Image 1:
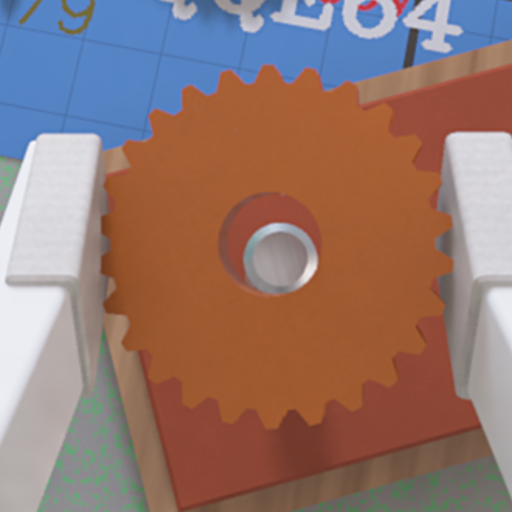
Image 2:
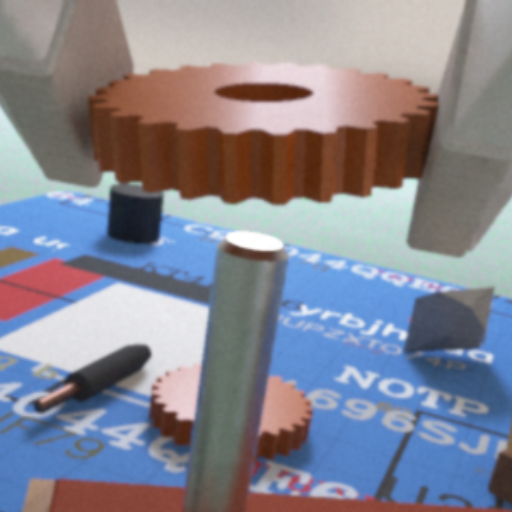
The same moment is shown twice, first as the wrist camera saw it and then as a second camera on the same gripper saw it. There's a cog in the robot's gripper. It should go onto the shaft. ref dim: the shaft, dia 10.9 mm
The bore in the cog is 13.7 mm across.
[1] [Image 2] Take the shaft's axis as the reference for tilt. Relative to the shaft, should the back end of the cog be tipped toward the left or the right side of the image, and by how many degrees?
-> Toward the right side, 8 degrees
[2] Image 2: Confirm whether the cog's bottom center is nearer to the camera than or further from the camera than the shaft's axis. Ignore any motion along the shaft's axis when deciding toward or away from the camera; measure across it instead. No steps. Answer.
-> Further
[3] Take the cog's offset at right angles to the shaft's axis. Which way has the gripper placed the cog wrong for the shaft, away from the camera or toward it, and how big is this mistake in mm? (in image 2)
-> Away from the camera, 0.8 mm.
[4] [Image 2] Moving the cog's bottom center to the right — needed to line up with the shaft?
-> Yes
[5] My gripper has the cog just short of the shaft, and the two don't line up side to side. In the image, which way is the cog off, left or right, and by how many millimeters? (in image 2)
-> Left, 0.7 mm
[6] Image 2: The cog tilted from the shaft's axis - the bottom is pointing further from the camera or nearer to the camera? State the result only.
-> Further
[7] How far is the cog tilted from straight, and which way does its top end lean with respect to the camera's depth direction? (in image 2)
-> 6 degrees, top end toward the camera
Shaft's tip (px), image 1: (280, 258)
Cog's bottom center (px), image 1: (276, 243)
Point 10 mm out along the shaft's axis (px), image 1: (281, 251)
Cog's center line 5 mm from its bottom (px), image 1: (272, 244)
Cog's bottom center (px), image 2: (263, 152)
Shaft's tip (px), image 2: (254, 240)
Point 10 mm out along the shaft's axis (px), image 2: (265, 172)
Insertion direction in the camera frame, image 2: [-0.15, 0.89, 0.43]
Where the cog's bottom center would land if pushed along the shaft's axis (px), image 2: (250, 238)
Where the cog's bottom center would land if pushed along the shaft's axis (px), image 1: (275, 253)
